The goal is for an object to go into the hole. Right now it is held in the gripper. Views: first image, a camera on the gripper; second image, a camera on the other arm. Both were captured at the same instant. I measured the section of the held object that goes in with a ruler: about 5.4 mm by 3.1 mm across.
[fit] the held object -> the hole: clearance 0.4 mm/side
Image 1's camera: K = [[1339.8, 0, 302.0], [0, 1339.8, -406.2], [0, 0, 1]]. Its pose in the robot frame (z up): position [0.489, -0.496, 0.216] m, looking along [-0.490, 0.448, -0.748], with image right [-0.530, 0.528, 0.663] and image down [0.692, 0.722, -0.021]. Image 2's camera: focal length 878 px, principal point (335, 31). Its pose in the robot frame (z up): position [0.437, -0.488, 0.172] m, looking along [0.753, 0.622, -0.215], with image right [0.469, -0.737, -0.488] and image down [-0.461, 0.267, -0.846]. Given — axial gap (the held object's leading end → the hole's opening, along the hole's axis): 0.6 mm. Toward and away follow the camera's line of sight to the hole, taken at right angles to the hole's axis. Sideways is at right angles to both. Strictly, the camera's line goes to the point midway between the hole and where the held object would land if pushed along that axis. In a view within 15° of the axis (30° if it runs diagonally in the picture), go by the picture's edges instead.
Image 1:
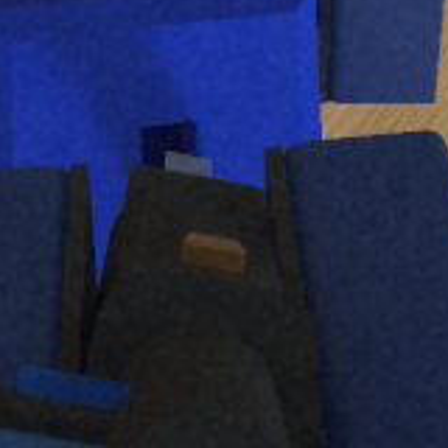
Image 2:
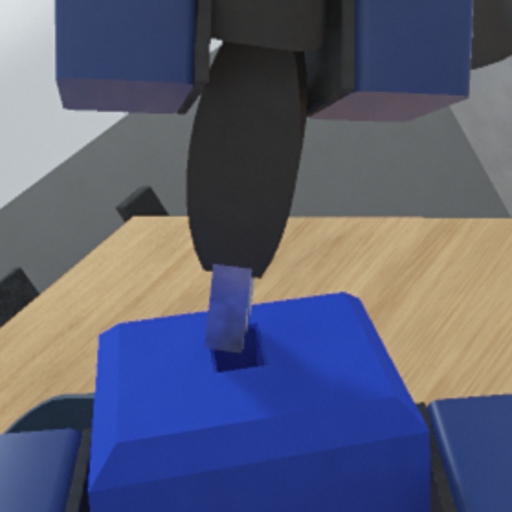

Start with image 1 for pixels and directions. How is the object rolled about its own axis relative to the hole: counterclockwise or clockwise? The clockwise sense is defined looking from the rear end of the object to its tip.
Clockwise
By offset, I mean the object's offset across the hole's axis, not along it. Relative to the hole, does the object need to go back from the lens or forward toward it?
Forward toward the lens, 1.6 mm.
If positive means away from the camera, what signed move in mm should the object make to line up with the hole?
-1.6 mm
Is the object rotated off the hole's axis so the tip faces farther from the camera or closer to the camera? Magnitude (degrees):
10° farther
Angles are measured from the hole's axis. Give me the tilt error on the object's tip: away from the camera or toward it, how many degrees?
Away from the camera, 10°
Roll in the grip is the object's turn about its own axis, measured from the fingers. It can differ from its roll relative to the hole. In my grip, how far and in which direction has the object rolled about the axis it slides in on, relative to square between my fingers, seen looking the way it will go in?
15° clockwise
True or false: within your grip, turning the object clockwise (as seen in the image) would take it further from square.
True
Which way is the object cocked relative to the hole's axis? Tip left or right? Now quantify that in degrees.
4° right
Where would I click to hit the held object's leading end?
(180, 194)
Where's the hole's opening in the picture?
(170, 169)
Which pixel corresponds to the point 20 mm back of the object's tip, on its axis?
(184, 275)
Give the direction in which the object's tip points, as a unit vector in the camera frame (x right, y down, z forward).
[-0.10, 0.21, 0.97]
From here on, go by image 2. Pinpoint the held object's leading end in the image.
(227, 331)
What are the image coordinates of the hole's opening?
(237, 346)
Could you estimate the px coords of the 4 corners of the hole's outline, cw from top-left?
(210, 331), (255, 325), (265, 363), (217, 370)
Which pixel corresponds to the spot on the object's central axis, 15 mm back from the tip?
(246, 172)
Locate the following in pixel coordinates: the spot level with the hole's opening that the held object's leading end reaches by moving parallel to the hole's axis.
(228, 338)
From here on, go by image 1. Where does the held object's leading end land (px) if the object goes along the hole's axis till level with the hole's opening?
(179, 191)
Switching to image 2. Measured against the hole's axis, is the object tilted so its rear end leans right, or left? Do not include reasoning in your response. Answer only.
Right
